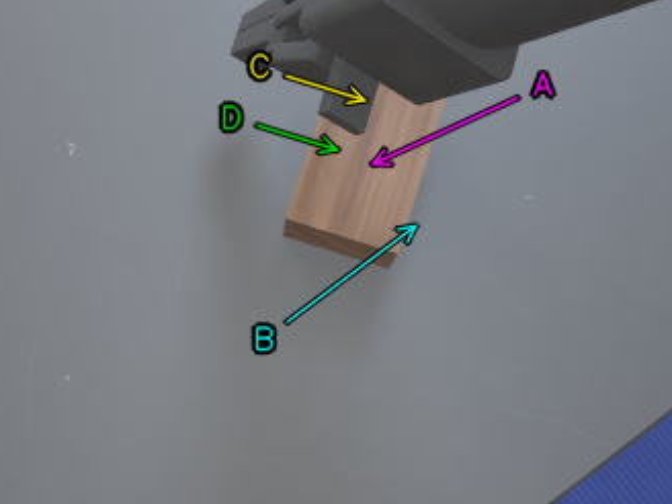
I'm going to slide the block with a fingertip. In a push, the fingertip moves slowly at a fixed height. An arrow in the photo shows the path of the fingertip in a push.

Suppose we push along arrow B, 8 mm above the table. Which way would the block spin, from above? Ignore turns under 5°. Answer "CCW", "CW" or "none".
CCW
